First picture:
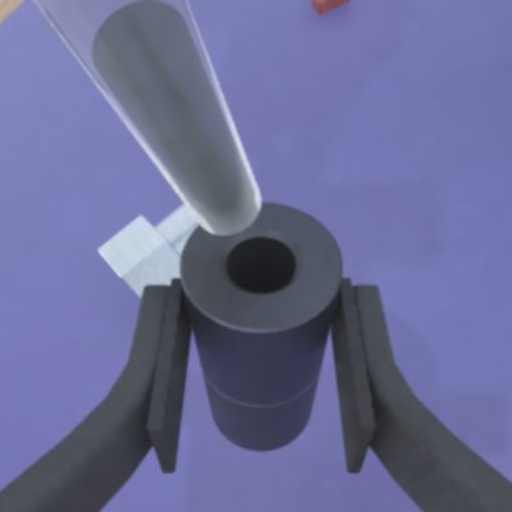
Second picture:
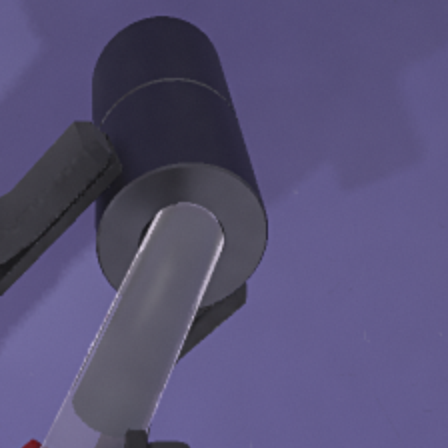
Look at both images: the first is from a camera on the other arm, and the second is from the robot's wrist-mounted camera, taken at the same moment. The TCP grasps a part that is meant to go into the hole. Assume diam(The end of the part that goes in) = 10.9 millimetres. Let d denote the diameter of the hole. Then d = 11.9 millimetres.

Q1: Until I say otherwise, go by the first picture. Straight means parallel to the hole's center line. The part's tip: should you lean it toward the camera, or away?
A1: toward
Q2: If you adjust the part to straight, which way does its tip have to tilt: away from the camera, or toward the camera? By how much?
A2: Toward the camera, 19 degrees
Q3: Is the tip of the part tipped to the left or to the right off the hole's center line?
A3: Right
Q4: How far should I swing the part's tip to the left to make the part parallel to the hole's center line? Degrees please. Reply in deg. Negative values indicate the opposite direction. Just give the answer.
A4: 10
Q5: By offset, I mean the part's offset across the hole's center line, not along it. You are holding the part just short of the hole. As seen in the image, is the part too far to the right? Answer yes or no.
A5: No
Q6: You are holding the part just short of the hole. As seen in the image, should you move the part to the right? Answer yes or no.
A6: Yes
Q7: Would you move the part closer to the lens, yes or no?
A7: Yes
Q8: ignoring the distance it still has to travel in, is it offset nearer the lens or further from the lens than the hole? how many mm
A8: further from the lens, 5.2 mm
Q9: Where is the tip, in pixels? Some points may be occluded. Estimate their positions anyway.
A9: (228, 205)
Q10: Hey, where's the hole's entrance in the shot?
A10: (261, 260)
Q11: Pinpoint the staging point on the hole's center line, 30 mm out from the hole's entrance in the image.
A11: (261, 105)
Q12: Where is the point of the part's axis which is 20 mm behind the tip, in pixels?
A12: (192, 139)
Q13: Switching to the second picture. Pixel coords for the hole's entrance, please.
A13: (181, 244)
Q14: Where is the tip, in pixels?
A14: (189, 231)
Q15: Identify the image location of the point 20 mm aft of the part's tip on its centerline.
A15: (148, 322)
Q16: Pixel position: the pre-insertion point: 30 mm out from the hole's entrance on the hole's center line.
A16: (200, 365)
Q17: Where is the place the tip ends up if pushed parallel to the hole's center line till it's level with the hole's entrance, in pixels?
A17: (184, 203)
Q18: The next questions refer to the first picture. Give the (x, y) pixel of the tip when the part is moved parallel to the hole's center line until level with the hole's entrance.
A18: (231, 237)
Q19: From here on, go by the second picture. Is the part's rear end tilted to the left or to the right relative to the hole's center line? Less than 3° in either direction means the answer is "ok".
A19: Left
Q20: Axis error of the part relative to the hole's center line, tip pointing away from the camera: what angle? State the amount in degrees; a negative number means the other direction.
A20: -2
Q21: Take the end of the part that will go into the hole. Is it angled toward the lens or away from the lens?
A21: Toward the lens
